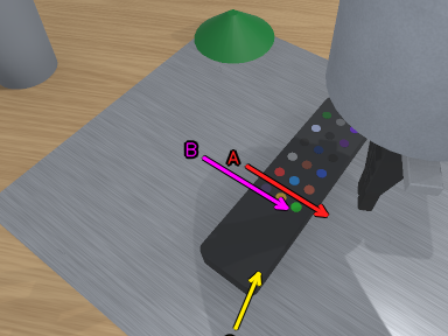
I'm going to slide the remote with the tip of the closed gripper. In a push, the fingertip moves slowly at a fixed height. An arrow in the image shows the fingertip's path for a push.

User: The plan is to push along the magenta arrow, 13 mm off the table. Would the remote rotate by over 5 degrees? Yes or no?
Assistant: Yes

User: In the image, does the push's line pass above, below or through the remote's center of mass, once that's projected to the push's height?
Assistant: Below it

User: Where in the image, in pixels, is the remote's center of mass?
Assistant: (296, 183)

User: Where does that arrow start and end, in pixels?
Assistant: From (204, 158) to (286, 207)
